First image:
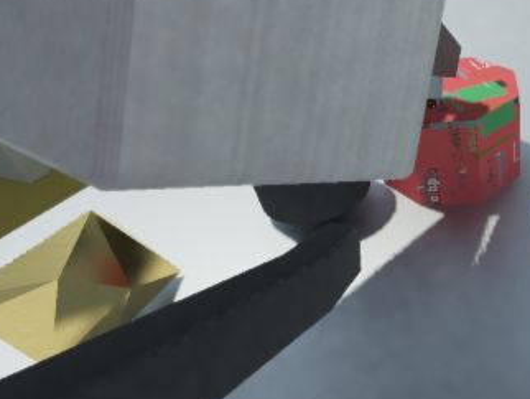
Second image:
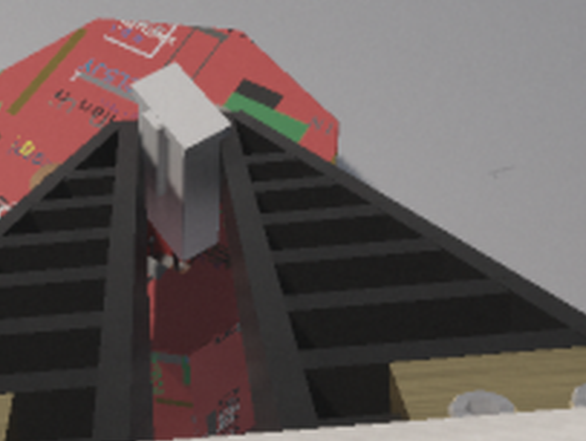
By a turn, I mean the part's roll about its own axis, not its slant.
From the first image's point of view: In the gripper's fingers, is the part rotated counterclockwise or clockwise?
counterclockwise
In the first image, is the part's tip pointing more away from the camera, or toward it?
away
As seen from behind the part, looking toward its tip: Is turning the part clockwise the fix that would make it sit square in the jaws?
yes
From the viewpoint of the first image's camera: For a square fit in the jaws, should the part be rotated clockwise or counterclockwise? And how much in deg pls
30° clockwise
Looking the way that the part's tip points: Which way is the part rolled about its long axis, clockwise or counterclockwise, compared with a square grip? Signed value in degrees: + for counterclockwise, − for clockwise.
30
